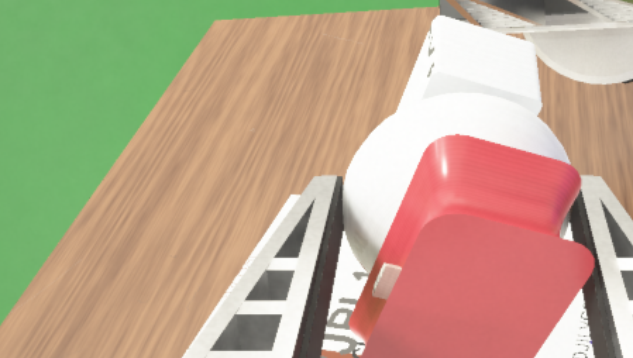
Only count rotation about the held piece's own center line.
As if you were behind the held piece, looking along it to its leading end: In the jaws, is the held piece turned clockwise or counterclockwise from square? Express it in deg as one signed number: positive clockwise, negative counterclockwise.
+19.6
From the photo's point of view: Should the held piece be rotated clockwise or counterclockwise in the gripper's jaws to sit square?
Counterclockwise
